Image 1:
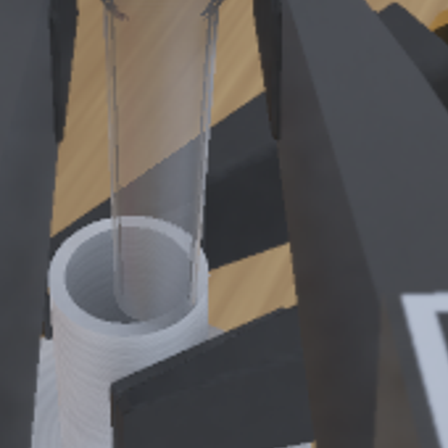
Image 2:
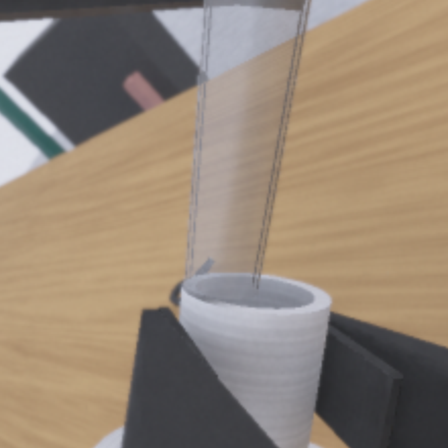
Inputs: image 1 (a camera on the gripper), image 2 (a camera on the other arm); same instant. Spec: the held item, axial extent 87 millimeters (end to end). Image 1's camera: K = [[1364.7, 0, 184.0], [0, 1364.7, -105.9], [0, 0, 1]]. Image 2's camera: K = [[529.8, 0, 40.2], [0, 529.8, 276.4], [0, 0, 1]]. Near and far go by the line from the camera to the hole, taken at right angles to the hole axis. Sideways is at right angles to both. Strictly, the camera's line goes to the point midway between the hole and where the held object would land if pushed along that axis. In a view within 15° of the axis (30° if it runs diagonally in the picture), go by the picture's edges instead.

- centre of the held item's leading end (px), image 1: [155, 292]
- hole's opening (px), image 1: [128, 273]
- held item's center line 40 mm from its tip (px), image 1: [160, 61]
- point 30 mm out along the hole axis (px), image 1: [122, 112]
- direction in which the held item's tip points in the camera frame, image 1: [-0.03, 0.87, 0.49]
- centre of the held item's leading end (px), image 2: [220, 286]
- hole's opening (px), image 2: [253, 290]
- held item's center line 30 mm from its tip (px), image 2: [244, 92]
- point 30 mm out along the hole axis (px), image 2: [274, 101]
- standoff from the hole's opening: 1.1 mm
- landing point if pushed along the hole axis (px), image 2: [219, 293]
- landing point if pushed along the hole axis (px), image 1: [155, 297]

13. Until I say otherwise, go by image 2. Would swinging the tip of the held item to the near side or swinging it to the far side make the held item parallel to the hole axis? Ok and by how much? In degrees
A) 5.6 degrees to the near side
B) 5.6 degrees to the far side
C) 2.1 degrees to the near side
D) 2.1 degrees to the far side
C

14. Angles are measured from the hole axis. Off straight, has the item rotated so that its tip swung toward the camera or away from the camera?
Away from the camera

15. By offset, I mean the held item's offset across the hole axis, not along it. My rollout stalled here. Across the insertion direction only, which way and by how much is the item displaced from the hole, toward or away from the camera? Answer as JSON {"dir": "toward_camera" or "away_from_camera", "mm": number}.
{"dir": "toward_camera", "mm": 3.3}

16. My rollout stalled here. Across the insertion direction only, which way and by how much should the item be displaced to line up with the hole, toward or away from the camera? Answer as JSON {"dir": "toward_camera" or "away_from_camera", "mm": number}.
{"dir": "away_from_camera", "mm": 3.3}

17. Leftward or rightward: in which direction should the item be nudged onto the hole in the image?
Rightward

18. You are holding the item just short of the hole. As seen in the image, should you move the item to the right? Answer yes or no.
Yes

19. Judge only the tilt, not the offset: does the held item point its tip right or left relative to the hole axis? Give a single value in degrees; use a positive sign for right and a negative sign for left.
-1.6

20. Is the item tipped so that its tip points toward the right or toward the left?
Its tip points toward the left.
